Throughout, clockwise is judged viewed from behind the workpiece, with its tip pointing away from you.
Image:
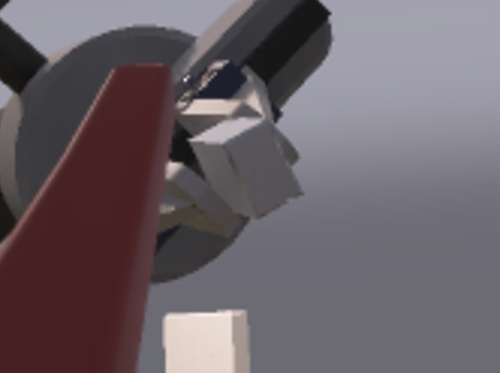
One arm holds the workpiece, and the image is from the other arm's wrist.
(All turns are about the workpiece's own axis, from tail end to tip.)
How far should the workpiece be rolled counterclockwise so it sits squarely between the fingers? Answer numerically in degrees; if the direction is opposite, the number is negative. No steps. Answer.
-18.8
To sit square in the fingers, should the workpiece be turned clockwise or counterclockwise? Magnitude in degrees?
clockwise, 18.8°
